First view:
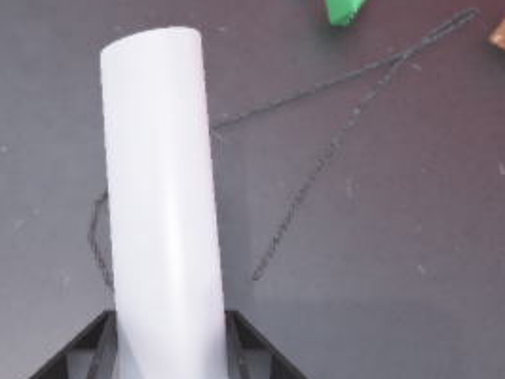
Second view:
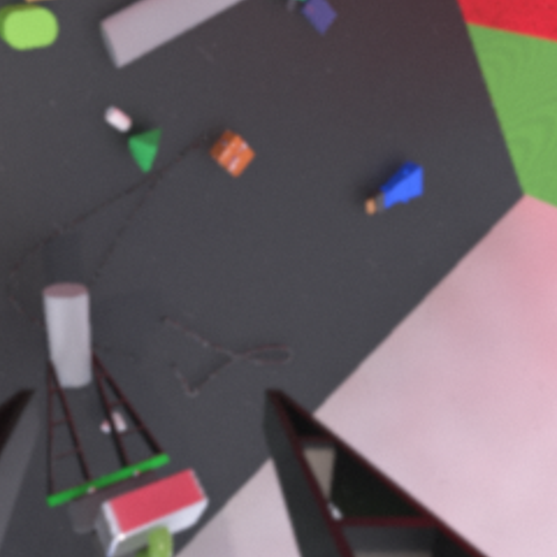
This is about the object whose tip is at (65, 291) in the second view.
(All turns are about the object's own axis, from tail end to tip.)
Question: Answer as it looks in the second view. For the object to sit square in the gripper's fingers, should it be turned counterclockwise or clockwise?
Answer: Counterclockwise
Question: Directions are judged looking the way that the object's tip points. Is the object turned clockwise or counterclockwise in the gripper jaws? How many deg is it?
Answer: Counterclockwise, 19 degrees
